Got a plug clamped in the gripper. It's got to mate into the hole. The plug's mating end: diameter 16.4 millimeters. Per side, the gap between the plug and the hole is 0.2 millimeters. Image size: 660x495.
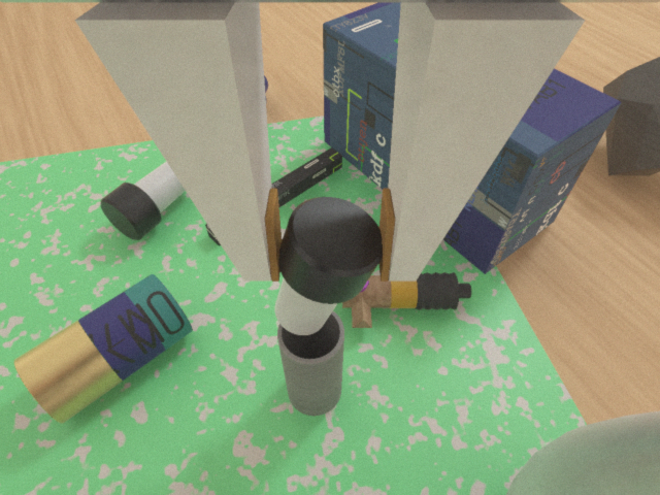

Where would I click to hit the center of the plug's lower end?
(300, 311)

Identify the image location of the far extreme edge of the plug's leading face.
(299, 288)

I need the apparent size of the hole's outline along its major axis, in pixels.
59 px

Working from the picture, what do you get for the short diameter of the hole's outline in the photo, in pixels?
52 px

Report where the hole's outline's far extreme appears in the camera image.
(308, 306)

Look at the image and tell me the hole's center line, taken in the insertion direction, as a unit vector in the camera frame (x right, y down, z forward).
[0.00, 0.62, 0.78]

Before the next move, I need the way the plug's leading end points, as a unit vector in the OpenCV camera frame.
[-0.28, 0.58, 0.76]

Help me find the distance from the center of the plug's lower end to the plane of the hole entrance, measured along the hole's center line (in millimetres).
2.6 mm

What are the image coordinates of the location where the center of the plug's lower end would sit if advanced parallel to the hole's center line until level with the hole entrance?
(301, 315)

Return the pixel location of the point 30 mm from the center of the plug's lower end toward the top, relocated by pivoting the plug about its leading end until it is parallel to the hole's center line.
(294, 245)

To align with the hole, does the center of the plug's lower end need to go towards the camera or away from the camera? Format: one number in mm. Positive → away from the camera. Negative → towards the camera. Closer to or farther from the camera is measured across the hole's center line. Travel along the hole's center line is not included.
-5.5

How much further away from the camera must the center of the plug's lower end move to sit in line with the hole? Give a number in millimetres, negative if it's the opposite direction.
-5.5

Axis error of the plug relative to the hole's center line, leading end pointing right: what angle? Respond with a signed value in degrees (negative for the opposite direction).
-15.8

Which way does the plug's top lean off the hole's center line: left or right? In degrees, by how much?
right, 15.8°

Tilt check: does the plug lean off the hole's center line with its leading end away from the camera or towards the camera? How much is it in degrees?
away, 2.8°

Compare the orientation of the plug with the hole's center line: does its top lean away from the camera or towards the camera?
towards

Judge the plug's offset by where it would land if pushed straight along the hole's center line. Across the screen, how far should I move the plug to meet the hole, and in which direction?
2.4 mm to the right

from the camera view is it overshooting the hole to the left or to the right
to the left

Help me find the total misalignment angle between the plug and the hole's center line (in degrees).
16.0°
